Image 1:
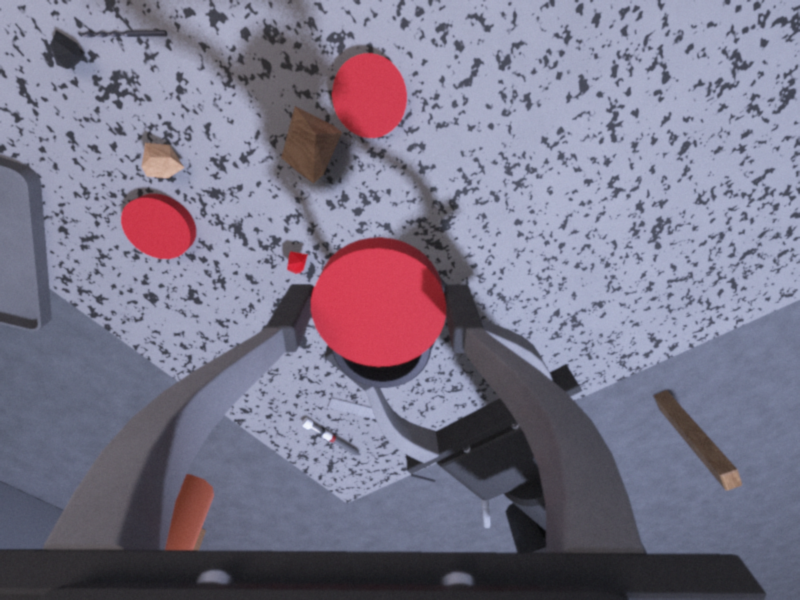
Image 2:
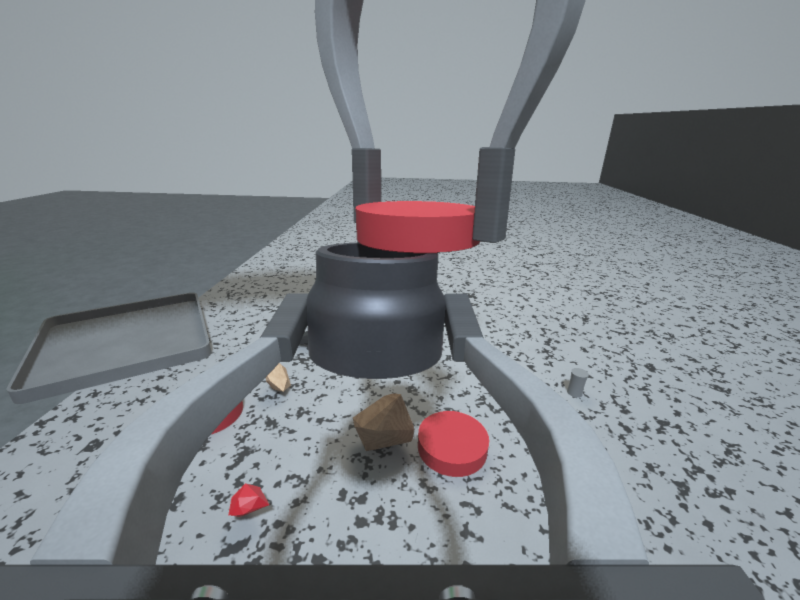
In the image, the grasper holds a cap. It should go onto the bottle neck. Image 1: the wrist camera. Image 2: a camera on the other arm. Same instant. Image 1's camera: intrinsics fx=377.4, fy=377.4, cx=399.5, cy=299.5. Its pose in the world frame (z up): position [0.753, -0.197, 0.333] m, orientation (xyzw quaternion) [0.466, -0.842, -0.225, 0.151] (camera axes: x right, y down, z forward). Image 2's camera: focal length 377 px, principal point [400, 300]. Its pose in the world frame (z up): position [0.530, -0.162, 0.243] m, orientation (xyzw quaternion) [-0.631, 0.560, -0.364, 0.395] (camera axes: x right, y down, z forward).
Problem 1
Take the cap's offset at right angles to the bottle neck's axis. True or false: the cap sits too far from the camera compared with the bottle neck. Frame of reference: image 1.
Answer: False

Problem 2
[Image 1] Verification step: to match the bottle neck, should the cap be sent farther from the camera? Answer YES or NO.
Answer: YES

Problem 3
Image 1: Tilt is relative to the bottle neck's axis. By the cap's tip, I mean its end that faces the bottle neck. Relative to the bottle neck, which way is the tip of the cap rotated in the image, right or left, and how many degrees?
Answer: Left, 3 degrees

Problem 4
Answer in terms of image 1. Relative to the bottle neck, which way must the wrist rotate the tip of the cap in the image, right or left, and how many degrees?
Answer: Right, 3 degrees

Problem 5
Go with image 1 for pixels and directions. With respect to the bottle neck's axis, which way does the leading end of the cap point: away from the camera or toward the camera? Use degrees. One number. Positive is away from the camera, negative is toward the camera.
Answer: -4

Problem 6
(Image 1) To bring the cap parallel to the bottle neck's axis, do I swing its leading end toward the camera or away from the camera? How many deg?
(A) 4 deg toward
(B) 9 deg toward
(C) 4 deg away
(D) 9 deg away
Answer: C

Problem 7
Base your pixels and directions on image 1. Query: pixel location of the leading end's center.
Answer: [380, 296]

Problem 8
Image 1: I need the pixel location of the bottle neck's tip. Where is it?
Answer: [380, 347]

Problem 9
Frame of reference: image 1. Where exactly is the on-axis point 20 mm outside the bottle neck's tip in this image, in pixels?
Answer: [376, 372]

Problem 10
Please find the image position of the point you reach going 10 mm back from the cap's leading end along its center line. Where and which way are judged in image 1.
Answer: [378, 308]

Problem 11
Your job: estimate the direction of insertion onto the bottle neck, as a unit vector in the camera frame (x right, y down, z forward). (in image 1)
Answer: [0.04, -0.40, 0.92]

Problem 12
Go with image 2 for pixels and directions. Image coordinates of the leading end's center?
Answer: [418, 238]

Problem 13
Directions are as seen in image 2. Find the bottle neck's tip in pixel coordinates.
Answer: [377, 249]

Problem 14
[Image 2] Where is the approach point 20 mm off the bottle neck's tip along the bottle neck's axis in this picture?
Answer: [378, 194]

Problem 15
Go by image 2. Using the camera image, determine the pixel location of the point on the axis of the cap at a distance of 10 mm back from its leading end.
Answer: [418, 214]

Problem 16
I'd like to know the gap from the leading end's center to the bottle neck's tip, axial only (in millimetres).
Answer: 2

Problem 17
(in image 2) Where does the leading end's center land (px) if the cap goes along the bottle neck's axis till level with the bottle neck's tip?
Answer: [417, 244]

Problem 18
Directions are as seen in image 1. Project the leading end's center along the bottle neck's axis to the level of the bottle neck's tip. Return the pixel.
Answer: [380, 294]

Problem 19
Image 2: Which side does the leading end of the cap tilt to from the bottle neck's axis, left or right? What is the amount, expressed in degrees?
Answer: 1 deg right
